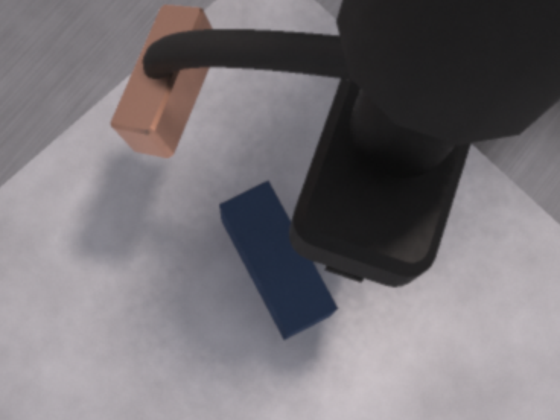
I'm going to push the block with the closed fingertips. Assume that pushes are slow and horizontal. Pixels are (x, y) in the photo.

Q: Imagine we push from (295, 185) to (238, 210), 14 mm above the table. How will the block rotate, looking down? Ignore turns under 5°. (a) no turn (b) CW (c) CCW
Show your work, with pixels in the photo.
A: In the photo, it goes mostly left.
The center of mass is at (276, 262).
The push's line passes above the center of mass.
Pushing left, above the center of mass, turns it counterclockwise.
Answer: c
